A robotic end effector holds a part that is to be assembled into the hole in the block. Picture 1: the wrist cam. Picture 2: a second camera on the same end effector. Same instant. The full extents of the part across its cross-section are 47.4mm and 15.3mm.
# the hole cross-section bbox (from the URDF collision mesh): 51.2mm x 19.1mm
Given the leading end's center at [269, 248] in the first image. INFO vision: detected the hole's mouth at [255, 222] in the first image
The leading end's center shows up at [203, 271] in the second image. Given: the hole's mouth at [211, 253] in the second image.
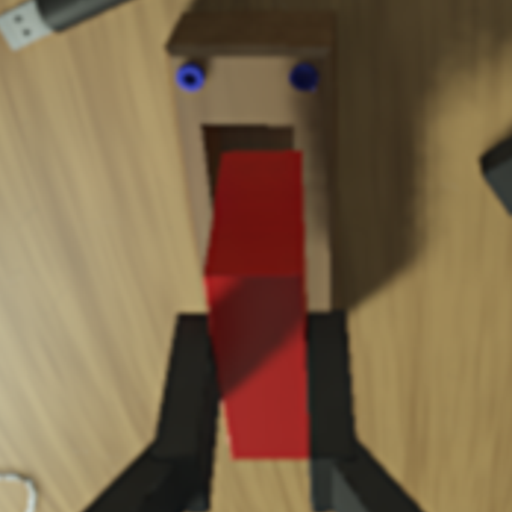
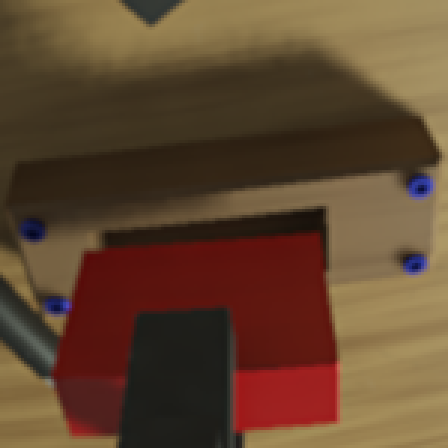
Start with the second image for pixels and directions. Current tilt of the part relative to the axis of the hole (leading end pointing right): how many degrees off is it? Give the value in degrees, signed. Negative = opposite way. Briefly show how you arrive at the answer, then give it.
Leading end at [203, 271]
10 mm back along its center line: [202, 303]
If it were straight, that would be at [206, 306]
The difference has a component of 3.7 px left
At about 5.17 px/mm, that's 3.7 / 5.17 = 0.7 mm
Its tail end leans asin(0.7 / 10) = 4° that way, so its leading end points right
So: 4
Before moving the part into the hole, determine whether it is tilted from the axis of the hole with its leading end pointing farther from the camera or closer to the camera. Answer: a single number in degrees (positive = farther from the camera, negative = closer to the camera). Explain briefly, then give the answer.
If it were straight, the part would be seen about 42° from end-on
It's seen about 38° from end-on
Its tail end leans 42 - 38 = 4° closer to the camera, so its leading end points farther from the camera
So: 4
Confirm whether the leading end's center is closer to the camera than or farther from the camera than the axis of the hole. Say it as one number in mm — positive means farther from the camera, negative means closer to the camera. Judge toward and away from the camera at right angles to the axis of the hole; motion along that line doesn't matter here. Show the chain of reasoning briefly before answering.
The second image: leading end at [203, 271], hole at [211, 253]
The first image: leading end at [269, 248], hole at [255, 222]
Let g be the gap along the axis, d the offset away from the second image's camera, and s the offset to the right in the second image
s ≈ -1.9 mm
In the second image it looks 3.6 mm out along the axis: 0.65 g + 0.76 d + 0.01 s = 3.6
In the first image it looks 4.0 mm across the axis (right is positive): -0.98 d + 0.18 s = 4.0
Solving: g = 10.7 mm, d = -4.4 mm
So: -4.4
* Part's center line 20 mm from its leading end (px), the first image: [266, 313]
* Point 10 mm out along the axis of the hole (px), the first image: [249, 252]
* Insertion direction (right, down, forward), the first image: [0.07, -0.51, 0.86]
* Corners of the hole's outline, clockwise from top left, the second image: [87, 232], [327, 205], [328, 271], [104, 297]
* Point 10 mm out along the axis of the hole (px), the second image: [214, 284]
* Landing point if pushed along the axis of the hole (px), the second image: [201, 239]
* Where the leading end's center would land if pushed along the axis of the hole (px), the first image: [275, 216]
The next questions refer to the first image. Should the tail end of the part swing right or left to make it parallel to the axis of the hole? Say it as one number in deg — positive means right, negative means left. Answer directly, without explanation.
-4
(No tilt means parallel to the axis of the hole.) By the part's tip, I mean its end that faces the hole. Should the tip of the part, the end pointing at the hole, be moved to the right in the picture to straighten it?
Yes
